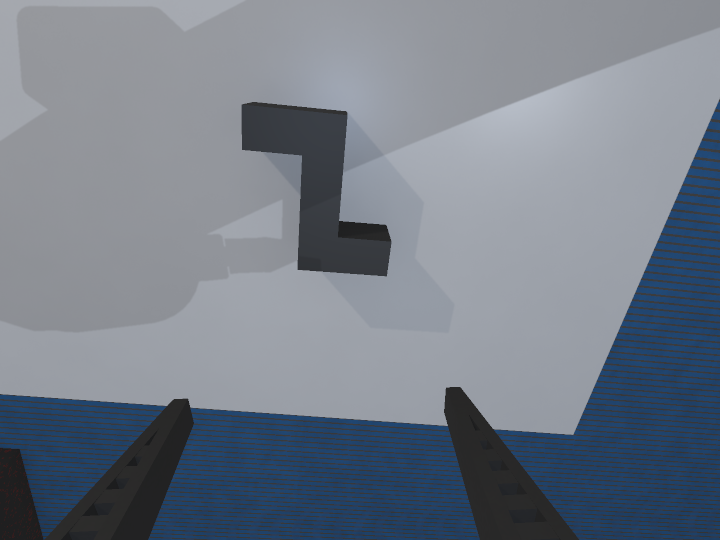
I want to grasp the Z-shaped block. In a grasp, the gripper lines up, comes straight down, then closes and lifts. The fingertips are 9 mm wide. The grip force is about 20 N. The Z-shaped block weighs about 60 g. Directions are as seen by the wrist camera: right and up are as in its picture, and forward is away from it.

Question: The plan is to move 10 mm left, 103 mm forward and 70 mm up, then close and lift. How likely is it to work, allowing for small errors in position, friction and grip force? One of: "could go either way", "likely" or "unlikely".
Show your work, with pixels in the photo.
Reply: Open fingertips: (251, 211) and (387, 207)
Their height above the table: 8 mm
Way in: clear.
The fingers overlap it by 19 mm from their tips.
Width at the pads: 19 mm
Once gripped, the pads press on it about 5° from head-on.
Weight: about 60 g
Center of mass: (321, 191), 11 mm horizontally from the middle of where it's gripped
The pads can hold that.
Answer: likely

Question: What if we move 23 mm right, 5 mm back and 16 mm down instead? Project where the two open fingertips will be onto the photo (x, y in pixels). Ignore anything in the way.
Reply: (270, 476) and (533, 463)

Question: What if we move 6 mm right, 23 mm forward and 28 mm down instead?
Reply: (238, 471) and (450, 461)

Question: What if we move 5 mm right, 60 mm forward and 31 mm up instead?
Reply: (259, 289) and (427, 283)

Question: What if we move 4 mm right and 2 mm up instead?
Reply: (206, 403) and (459, 392)

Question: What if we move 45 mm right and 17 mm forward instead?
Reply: (352, 393) and (572, 383)

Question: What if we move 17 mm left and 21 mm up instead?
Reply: (128, 337) and (383, 327)

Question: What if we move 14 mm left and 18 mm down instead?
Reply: (139, 477) and (394, 465)
